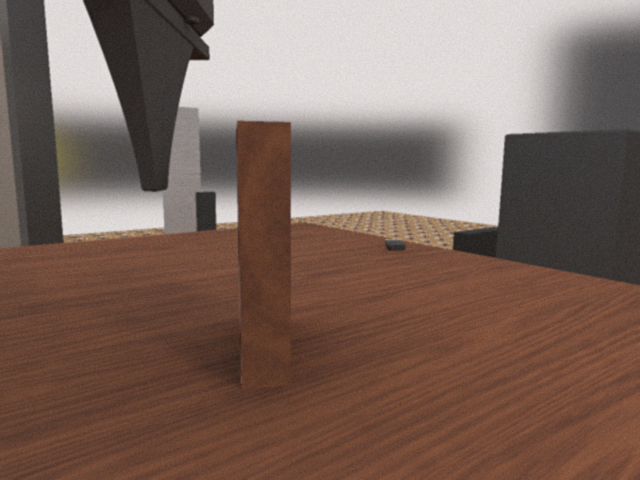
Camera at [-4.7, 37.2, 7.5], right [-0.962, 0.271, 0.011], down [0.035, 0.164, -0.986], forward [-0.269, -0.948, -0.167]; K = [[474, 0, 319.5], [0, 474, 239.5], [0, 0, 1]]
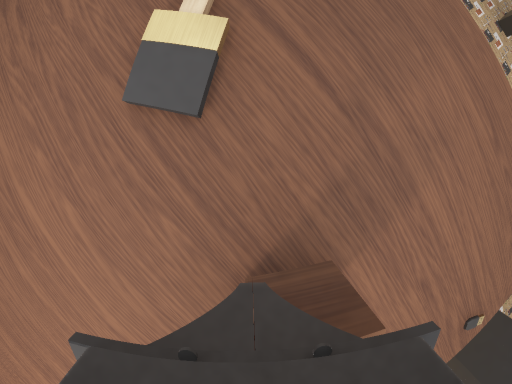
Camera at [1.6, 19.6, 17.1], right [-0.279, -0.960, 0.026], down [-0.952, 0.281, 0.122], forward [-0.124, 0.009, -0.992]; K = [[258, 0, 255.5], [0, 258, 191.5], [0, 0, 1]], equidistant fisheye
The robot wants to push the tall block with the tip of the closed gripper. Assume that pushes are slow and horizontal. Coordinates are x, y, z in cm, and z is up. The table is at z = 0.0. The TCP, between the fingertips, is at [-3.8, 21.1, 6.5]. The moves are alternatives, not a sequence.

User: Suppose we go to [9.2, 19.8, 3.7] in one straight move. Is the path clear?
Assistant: Yes.

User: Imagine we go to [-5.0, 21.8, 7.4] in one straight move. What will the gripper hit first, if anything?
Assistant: Nothing
